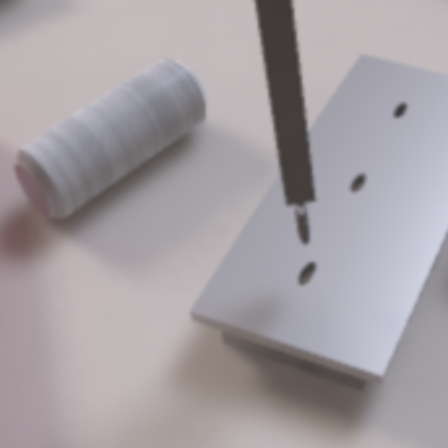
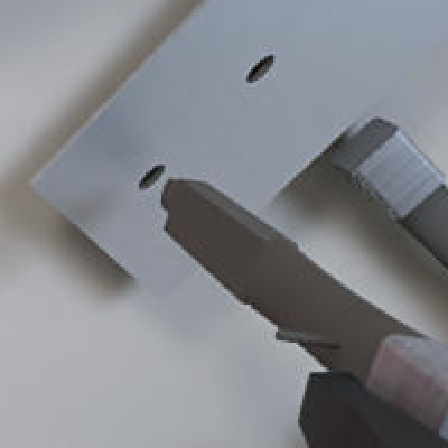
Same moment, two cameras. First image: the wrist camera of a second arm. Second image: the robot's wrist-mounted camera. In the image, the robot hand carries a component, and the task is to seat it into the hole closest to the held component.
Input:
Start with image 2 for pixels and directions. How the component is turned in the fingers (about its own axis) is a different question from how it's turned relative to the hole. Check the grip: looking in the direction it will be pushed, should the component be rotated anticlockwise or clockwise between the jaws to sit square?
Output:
It should be rotated anticlockwise between the jaws.
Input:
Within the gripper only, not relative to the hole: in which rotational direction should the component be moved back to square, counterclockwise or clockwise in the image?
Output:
Counterclockwise
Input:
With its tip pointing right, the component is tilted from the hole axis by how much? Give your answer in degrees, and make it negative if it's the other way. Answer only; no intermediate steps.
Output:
+2
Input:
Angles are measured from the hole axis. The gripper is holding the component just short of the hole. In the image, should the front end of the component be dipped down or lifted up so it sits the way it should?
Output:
up
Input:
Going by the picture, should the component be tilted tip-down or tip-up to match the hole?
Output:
tip-up
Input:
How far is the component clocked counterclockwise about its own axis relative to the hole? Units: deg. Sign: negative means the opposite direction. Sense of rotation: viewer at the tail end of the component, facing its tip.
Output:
+31
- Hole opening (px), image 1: (307, 273)
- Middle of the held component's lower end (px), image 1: (304, 234)
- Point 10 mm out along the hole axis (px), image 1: (304, 227)
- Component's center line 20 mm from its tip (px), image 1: (288, 120)
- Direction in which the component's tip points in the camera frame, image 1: [0.08, 0.58, 0.81]
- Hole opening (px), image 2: (151, 177)
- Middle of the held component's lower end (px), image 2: (167, 192)
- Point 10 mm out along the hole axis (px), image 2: (171, 195)
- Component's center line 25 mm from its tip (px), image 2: (219, 234)
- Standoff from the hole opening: 8.7 mm
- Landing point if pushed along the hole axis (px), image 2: (150, 177)
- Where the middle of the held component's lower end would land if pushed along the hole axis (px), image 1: (306, 273)
